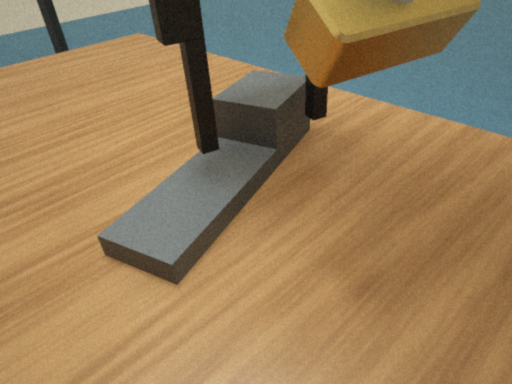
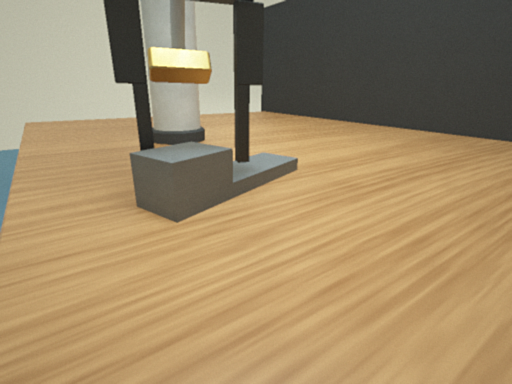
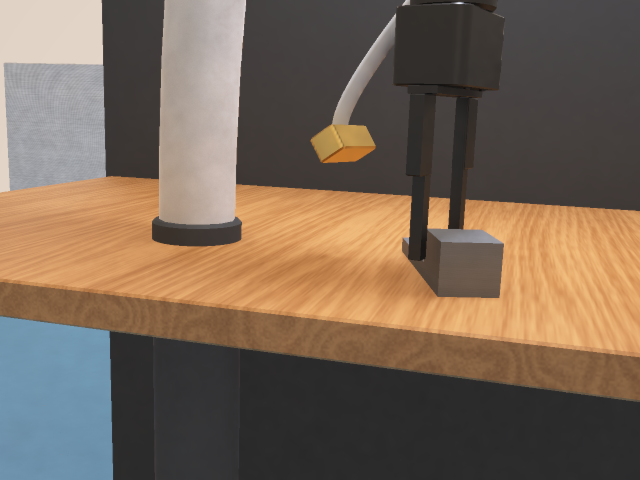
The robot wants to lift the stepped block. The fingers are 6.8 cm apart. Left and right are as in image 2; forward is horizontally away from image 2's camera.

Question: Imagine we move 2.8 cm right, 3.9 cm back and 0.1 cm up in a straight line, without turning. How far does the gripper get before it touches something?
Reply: About 0.6 cm
